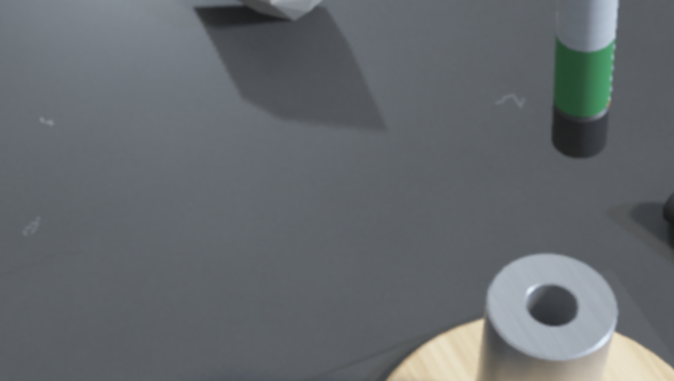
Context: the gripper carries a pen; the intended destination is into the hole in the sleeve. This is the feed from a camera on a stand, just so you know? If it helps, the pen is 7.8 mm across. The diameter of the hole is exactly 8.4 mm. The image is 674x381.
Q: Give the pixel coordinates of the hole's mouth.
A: (552, 304)

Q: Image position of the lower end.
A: (578, 143)

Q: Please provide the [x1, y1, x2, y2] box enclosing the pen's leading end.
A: [558, 128, 599, 158]

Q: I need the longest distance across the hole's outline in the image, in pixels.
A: 53

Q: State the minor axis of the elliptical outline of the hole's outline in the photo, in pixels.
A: 42

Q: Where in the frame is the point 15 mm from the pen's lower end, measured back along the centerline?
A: (583, 68)

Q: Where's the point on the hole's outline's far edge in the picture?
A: (555, 283)

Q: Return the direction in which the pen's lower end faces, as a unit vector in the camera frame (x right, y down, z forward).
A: [0.05, 0.69, 0.72]

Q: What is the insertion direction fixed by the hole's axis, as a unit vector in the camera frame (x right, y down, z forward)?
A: [-0.03, 0.68, 0.73]

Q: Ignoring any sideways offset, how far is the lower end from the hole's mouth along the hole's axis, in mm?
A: 42.3 mm

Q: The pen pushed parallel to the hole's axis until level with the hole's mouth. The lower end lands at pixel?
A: (545, 319)

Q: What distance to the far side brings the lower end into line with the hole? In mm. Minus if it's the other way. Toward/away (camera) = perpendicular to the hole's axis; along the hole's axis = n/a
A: +3.3

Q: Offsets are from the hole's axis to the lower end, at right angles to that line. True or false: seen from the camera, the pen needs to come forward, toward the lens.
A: False

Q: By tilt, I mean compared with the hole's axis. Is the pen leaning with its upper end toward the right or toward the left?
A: Its upper end is leaning toward the left.

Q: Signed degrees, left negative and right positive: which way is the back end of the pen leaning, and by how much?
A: -5°
